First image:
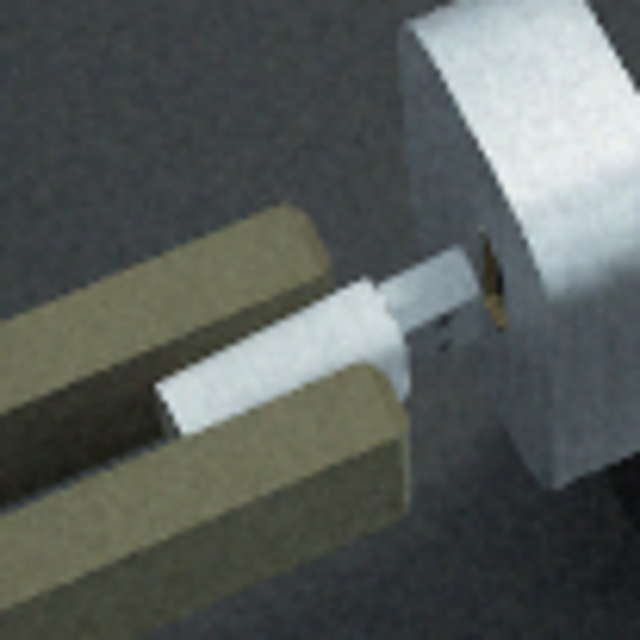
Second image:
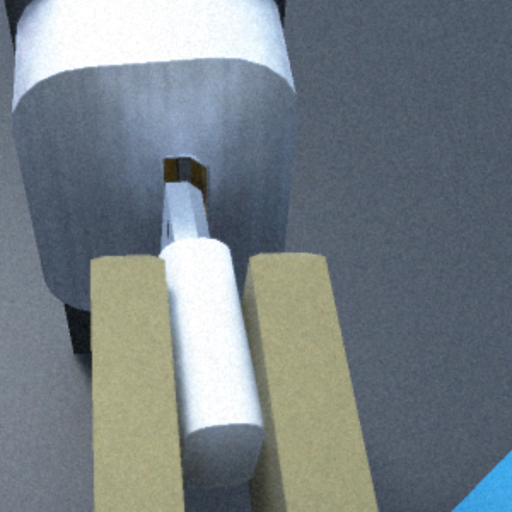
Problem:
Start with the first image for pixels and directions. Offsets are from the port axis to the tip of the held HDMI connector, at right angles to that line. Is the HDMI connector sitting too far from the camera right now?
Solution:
Yes
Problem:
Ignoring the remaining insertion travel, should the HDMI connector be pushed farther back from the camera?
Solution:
No.
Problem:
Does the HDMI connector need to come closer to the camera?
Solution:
Yes.
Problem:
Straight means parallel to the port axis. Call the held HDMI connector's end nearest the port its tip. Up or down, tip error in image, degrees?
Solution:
Up 3°
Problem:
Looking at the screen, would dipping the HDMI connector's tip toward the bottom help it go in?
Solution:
Yes
